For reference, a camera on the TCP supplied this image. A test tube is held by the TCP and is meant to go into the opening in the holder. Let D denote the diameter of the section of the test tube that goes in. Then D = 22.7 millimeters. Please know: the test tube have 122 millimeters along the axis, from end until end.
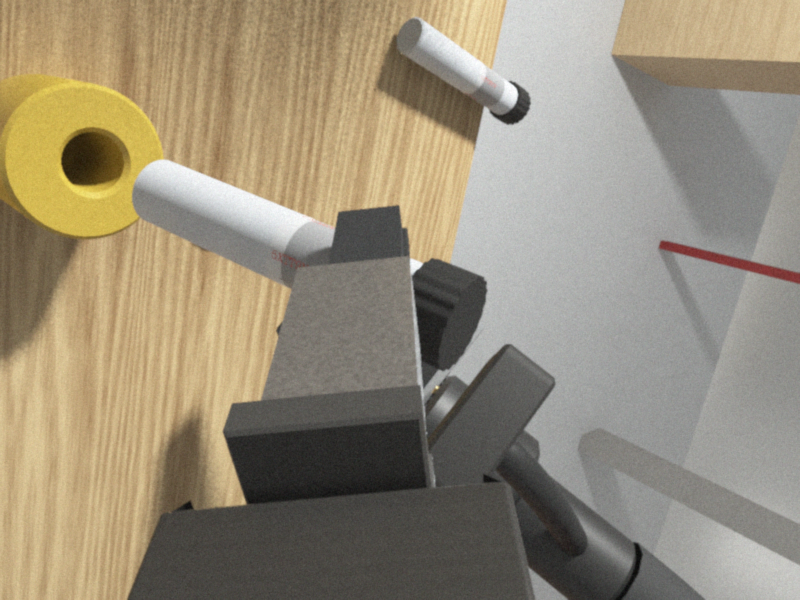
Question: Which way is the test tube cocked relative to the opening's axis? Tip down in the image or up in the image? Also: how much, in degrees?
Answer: 0 degrees
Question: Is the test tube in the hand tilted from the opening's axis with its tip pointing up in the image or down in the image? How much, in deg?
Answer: 0 degrees
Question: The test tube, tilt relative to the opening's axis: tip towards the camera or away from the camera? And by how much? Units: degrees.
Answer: Towards, 19 degrees
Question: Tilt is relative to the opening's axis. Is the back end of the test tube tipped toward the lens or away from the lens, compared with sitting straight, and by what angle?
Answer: Away from the lens, 19°
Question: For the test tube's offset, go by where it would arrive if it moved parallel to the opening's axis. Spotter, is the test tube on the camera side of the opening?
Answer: No
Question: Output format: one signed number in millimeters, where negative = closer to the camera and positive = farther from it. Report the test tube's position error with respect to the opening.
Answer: 7
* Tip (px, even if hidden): (157, 190)
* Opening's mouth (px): (95, 163)
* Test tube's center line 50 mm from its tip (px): (265, 238)
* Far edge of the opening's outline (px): (123, 175)
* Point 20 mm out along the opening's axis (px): (115, 171)
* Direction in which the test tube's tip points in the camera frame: [-0.84, -0.37, 0.39]
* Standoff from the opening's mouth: 41 mm
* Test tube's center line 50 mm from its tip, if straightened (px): (228, 221)
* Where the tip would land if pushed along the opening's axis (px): (113, 172)
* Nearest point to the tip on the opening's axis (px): (138, 181)
